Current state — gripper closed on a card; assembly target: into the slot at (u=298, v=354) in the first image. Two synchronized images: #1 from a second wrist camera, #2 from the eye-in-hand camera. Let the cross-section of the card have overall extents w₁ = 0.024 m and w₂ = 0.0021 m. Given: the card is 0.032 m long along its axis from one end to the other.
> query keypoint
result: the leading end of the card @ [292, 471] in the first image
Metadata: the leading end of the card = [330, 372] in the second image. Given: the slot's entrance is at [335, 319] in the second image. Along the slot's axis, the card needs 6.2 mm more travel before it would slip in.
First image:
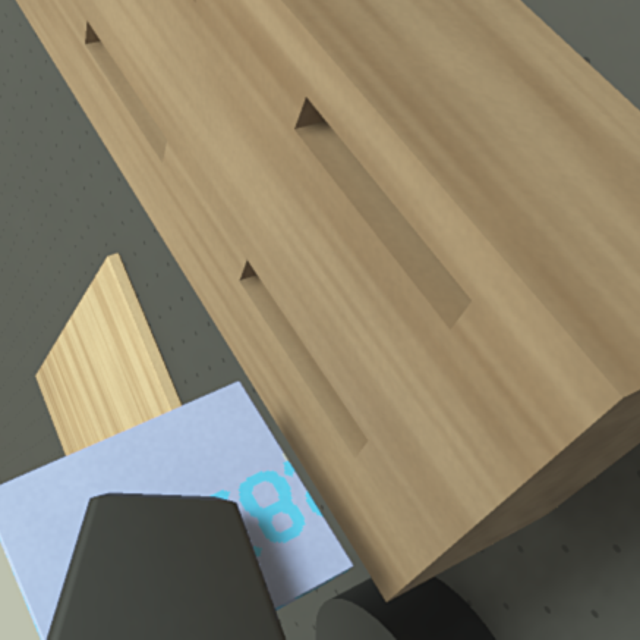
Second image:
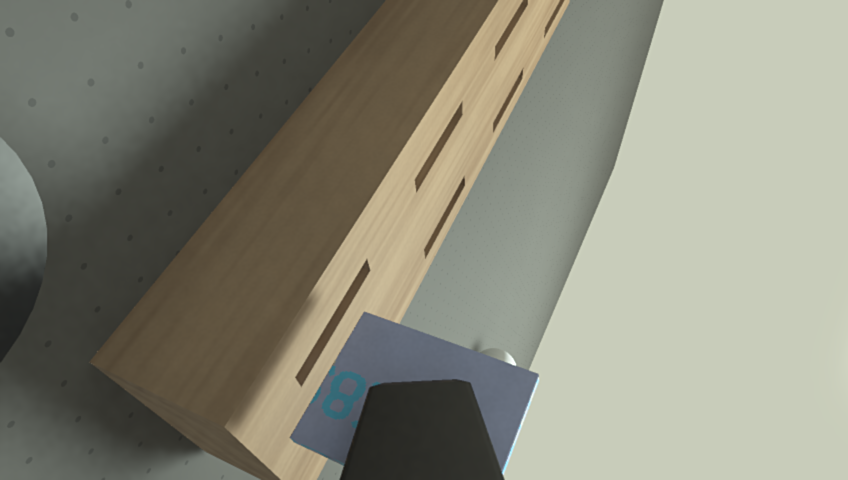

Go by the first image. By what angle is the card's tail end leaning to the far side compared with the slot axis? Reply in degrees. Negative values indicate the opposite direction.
4

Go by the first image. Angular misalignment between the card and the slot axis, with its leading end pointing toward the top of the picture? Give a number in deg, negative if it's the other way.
2

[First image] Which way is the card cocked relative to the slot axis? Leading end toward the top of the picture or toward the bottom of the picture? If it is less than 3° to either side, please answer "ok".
ok
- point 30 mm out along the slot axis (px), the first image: [60, 446]
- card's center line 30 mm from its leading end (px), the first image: [44, 592]
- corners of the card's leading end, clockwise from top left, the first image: [240, 380], [354, 565], [349, 570], [237, 388]
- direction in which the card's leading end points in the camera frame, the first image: [0.88, -0.34, 0.33]
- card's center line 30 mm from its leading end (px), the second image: [499, 442]
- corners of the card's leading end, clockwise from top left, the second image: [363, 310], [366, 317], [292, 442], [288, 437]
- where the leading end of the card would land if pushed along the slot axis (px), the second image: [298, 359]
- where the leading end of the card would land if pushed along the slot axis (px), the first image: [336, 451]
